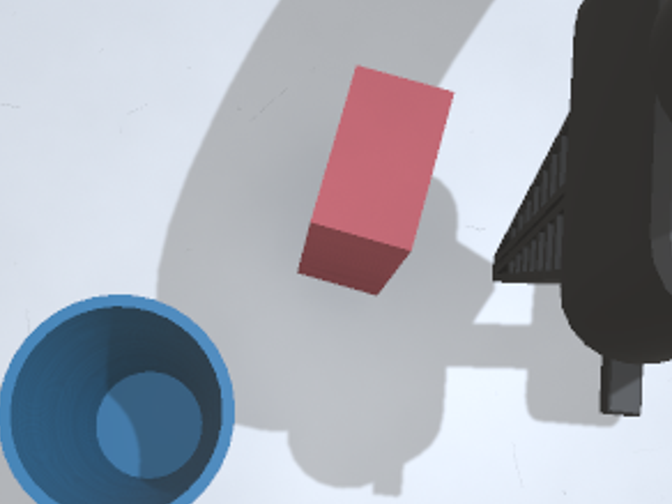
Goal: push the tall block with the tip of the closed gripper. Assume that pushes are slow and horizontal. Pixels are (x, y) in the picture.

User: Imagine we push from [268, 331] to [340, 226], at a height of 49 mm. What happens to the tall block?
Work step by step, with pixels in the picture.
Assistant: In the picture, it goes mostly up.
The center of mass is at [367, 191]. Projected to the push's height, it's at [372, 181].
The push's line passes through the center of mass.
Pushing up, through the center of mass, slides it with almost no turn.
Answer: It slides along with almost no turn.
